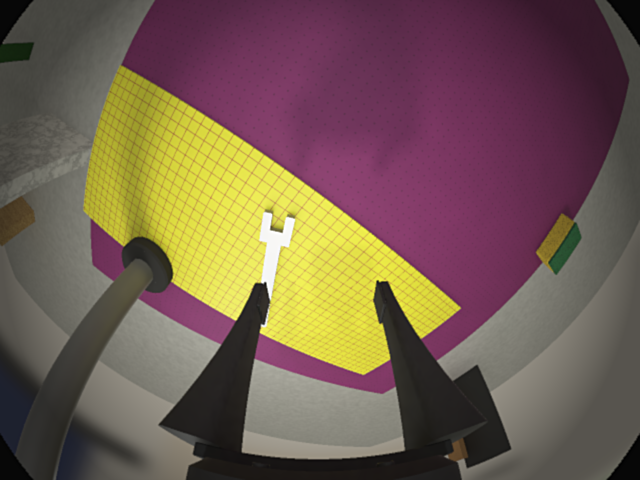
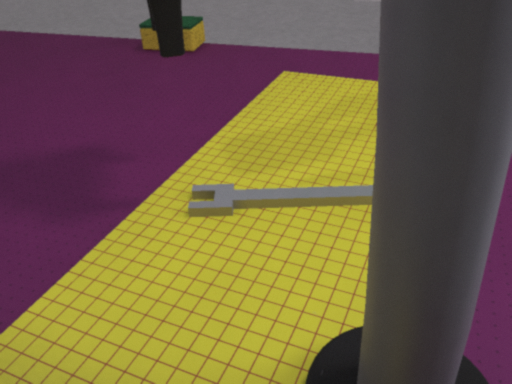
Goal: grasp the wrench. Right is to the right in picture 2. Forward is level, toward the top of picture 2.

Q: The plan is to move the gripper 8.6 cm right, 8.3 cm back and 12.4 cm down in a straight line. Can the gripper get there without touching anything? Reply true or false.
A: false
